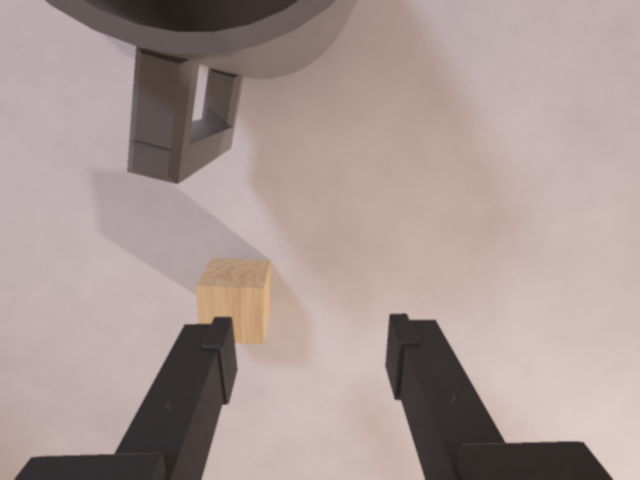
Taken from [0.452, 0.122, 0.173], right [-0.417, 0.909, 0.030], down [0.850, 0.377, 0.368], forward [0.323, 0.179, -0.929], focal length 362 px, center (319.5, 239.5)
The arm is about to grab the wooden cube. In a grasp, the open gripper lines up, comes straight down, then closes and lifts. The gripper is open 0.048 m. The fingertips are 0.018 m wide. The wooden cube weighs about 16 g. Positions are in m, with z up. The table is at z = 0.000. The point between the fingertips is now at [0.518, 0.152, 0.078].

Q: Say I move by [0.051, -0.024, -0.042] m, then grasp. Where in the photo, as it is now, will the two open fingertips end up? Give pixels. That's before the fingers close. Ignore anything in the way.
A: [164, 353] and [269, 351]

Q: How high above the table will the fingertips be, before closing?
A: 0.036 m

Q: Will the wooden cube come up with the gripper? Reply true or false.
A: false
